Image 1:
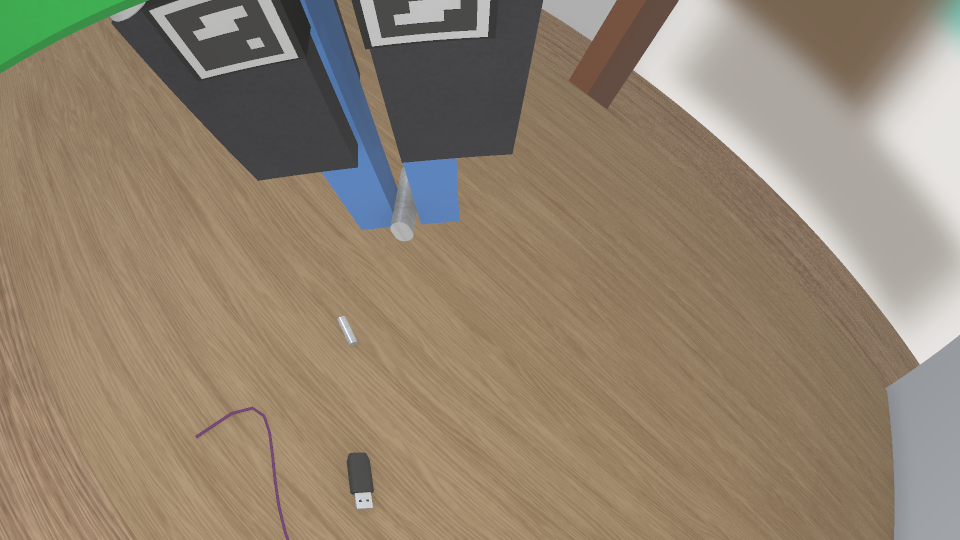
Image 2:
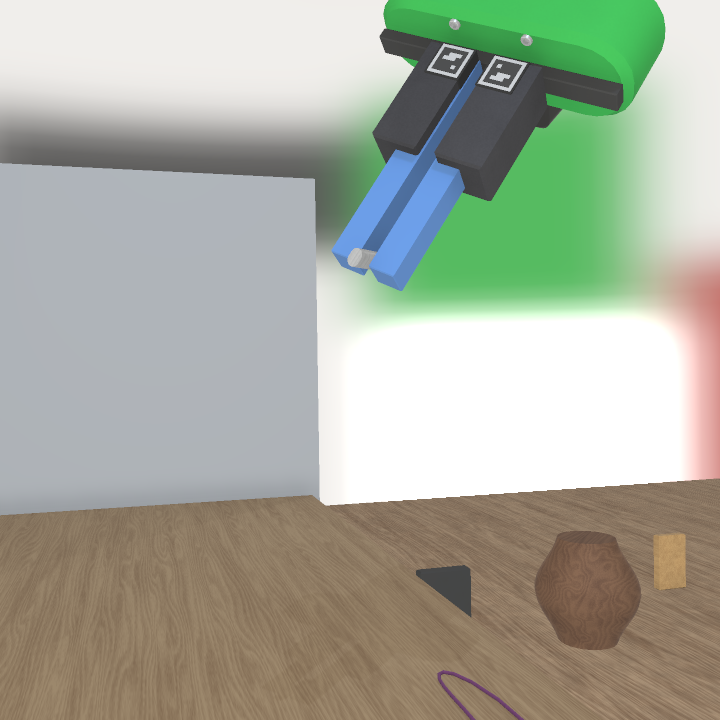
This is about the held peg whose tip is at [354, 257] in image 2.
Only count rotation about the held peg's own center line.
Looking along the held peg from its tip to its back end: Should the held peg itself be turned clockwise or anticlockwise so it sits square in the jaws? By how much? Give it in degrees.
Anticlockwise, 18 degrees
